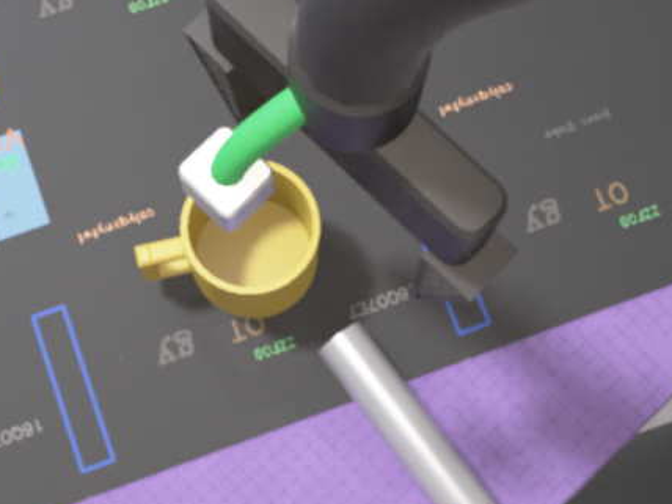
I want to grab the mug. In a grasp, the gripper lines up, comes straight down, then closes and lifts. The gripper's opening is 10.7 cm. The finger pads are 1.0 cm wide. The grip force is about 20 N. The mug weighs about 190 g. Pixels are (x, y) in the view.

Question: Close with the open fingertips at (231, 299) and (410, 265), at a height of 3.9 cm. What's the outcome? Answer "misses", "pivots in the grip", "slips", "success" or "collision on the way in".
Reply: collision on the way in
